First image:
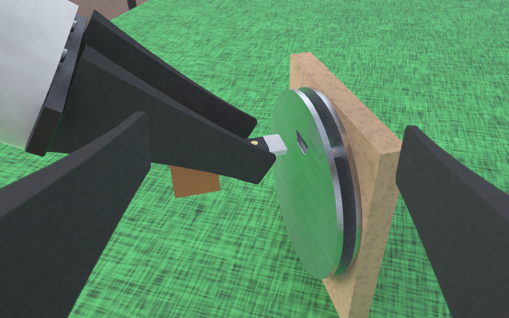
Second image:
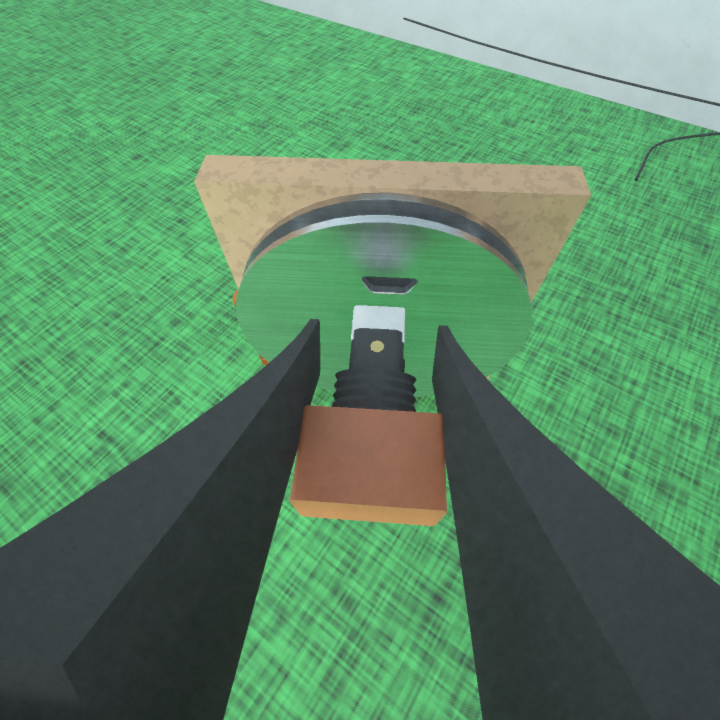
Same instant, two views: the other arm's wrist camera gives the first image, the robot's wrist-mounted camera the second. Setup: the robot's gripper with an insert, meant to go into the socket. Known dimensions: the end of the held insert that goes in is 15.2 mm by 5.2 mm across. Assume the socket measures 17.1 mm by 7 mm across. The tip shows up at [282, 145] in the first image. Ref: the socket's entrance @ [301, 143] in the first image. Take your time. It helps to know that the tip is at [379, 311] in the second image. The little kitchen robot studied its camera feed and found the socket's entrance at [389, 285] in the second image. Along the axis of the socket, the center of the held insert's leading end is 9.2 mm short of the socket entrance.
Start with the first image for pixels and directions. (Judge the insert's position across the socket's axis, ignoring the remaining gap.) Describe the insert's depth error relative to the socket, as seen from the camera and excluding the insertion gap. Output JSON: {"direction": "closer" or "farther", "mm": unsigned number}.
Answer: {"direction": "farther", "mm": 2.8}

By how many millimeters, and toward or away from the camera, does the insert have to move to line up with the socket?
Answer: 2.8 mm toward the camera.

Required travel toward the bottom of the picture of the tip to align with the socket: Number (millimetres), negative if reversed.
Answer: 0.4
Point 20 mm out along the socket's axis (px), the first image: [264, 149]
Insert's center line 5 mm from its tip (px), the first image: [273, 146]
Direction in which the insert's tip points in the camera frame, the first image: [0.97, -0.16, 0.20]
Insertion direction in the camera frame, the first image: [0.97, -0.16, 0.20]
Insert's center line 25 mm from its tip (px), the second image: [375, 384]
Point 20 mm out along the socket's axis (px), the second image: [386, 338]
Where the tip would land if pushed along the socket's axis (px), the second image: [380, 288]
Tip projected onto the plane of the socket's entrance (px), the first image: [299, 142]
